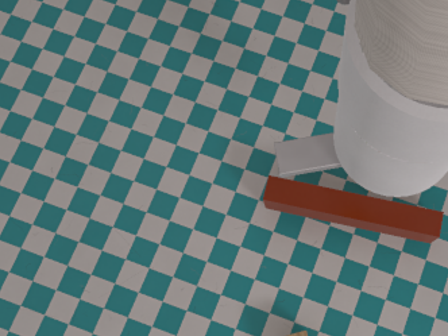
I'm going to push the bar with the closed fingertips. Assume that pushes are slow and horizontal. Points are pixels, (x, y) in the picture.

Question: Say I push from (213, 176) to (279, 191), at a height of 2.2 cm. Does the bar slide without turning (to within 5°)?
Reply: Yes
